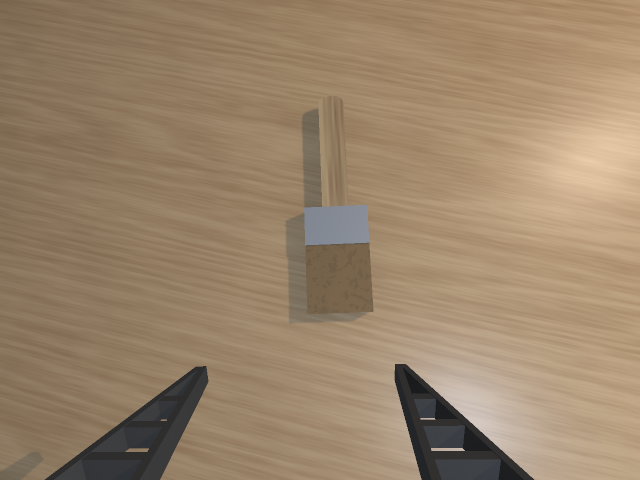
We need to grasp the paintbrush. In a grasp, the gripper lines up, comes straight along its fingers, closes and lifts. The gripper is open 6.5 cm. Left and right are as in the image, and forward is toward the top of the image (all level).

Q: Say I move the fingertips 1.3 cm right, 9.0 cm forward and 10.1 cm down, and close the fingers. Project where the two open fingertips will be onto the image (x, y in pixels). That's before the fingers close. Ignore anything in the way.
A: (286, 203) and (381, 201)

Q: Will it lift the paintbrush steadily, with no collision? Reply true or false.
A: true

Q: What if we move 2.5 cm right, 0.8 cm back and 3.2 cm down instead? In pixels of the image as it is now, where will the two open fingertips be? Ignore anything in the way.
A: (290, 377) and (441, 376)

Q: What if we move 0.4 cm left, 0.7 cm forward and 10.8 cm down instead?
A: (262, 326) and (359, 324)

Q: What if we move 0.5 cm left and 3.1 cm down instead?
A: (221, 358) and (369, 356)

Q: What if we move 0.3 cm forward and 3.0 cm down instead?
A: (233, 351) and (381, 349)

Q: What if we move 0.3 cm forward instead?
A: (208, 365) and (394, 363)

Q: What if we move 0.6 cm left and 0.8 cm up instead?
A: (181, 379) and (381, 377)

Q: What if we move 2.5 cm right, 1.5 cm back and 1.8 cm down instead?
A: (284, 404) and (451, 403)

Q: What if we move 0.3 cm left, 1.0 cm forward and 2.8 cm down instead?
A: (226, 336) and (375, 334)
